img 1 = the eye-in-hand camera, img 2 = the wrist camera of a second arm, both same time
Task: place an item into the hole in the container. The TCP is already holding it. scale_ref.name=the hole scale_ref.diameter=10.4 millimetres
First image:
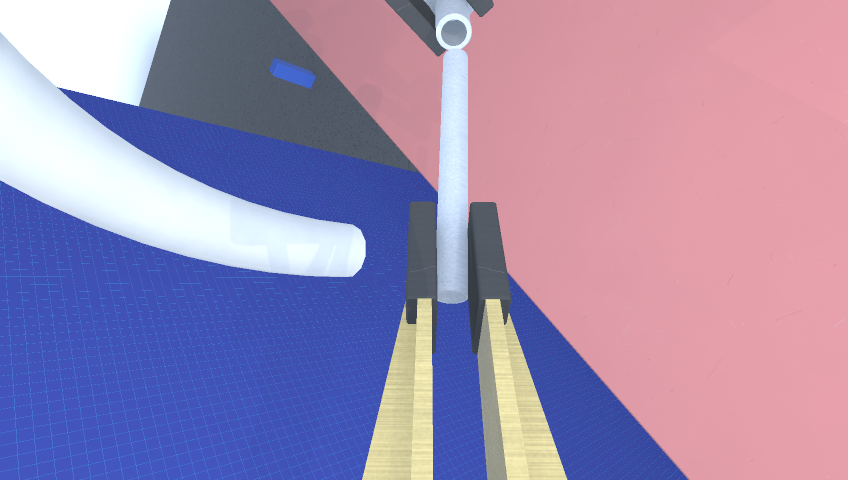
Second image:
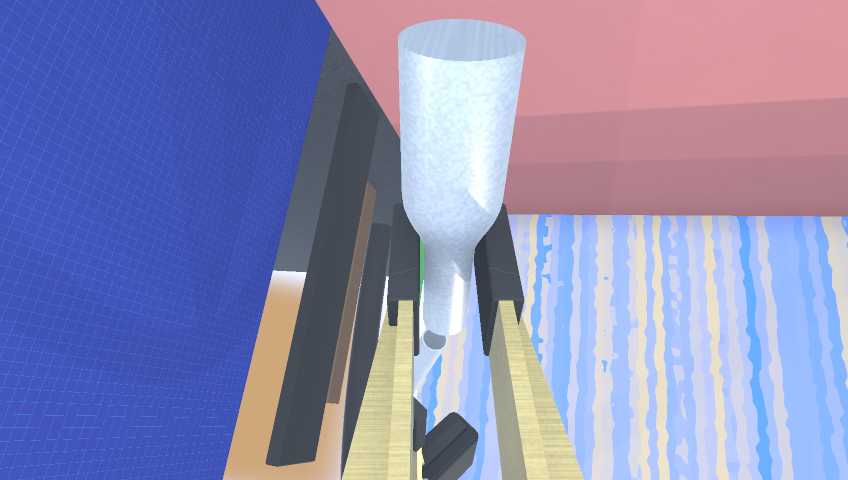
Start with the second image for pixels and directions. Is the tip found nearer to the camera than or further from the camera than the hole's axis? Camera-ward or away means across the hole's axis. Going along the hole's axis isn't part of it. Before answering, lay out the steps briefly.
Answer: The second image: tip at [434, 338], hole at [444, 318]
The first image: tip at [455, 58], hole at [453, 32]
Let g be the gap along the axis, d the offset away from the second image's camera, and s the offset to the right in the second image
s ≈ -3.1 mm
In the second image it looks 7.3 mm out along the axis: 0.64 g - 0.77 d - 0.01 s = 7.3
In the first image it looks 9.1 mm out along the axis: 0.33 g + 0.75 d - 0.58 s = 9.1
Solving: g = 15.1 mm, d = 3.1 mm
Answer: further

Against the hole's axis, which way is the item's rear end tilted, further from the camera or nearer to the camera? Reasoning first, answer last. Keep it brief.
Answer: Tip at [434, 338]
20 mm back along its center line: [421, 360]
If it were straight, that would be at [433, 370]
The difference has a component of 7.8 px further from the camera
At about 2.19 px/mm, that's 7.8 / 2.19 = 3.6 mm
Its rear end leans asin(3.6 / 20) = 10° that way, so its tip points nearer to the camera
Answer: further

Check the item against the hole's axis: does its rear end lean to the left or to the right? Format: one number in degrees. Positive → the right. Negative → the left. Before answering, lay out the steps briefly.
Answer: Tip at [434, 338]
20 mm back along its center line: [421, 360]
If it were straight, that would be at [433, 370]
The difference has a component of 12.8 px to the left
At about 2.57 px/mm, that's 12.8 / 2.57 = 5.0 mm
Its rear end leans asin(5.0 / 20) = 14° that way, so its tip points to the right
Answer: -14

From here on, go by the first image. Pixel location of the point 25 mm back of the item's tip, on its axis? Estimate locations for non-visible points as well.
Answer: [454, 106]

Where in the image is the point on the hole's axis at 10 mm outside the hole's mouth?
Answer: [455, 42]

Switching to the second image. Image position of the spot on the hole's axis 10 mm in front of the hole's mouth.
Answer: [443, 337]

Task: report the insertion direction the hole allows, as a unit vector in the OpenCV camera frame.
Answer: [0.01, -0.75, -0.66]

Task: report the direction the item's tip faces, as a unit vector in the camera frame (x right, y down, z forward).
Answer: [0.24, -0.59, -0.77]

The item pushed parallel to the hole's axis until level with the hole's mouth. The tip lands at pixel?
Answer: [435, 311]

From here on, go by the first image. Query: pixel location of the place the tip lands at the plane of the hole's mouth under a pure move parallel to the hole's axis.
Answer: [454, 44]

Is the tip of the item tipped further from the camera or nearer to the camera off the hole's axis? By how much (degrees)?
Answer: 17° nearer

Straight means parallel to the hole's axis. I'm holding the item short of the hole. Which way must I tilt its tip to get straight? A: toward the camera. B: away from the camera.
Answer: B
